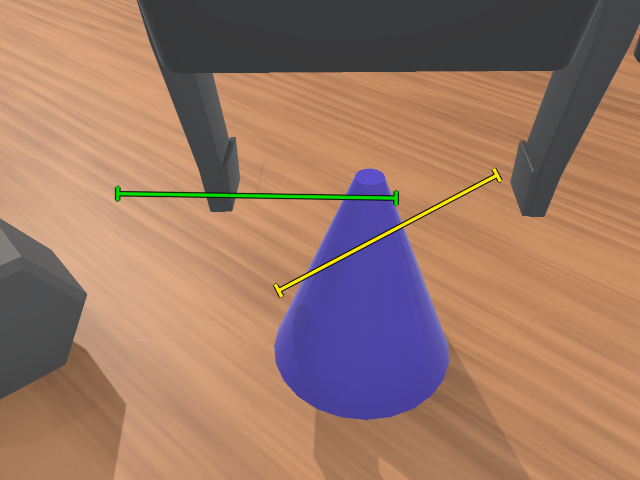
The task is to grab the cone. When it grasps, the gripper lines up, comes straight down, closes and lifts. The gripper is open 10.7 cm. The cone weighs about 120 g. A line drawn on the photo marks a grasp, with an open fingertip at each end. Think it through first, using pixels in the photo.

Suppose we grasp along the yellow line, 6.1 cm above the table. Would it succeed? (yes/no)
Open fingertips: (278, 290) and (497, 175)
Way in: clear.
The fingers overlap it by 2.3 cm from their tips.
Width at the pads: 2.6 cm
Once gripped, the pads press on it about 20° from head-on.
Weight: about 120 g
Center of mass: (363, 304), 0.3 cm horizontally from the middle of where it's gripped
The pads can hold that.
Answer: yes
